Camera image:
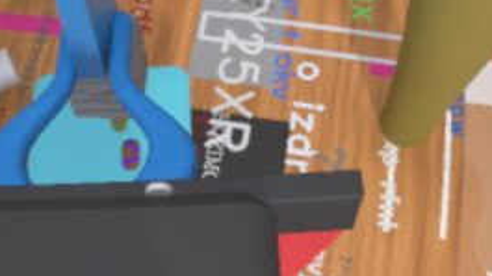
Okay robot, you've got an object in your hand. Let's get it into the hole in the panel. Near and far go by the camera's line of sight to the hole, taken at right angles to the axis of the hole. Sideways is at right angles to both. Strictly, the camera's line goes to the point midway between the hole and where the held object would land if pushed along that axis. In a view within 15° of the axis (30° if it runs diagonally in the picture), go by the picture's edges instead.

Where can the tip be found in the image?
x=121, y=119

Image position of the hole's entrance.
x=130, y=154

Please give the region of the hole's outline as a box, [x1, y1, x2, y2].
[121, 139, 139, 170]

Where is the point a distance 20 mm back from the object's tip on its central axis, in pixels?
x=108, y=76

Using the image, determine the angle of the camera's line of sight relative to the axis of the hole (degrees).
23

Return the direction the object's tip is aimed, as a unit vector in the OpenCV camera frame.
[0.11, 0.56, 0.82]

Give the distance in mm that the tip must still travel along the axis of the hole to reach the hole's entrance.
17.9 mm

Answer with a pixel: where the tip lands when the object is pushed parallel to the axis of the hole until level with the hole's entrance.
x=131, y=142

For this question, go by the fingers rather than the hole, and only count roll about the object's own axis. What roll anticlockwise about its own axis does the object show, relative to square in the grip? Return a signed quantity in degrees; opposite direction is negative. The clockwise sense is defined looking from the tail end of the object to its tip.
-4

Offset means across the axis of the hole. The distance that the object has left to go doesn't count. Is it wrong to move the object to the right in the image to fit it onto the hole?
Yes

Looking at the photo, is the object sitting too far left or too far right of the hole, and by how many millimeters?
Too far right, 1.6 mm

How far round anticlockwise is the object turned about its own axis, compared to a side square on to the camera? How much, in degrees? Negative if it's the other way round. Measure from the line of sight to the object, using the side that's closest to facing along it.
-20

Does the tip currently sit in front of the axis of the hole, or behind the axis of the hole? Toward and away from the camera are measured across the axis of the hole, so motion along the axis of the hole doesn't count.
Behind

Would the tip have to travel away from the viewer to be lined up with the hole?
No

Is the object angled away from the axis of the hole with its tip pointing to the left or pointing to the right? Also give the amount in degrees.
4 degrees left

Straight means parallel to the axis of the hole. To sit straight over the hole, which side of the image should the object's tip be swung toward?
Right

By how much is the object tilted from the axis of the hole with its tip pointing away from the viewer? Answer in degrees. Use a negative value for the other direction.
-8

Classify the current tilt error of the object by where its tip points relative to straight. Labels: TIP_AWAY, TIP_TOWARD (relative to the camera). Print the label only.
TIP_TOWARD
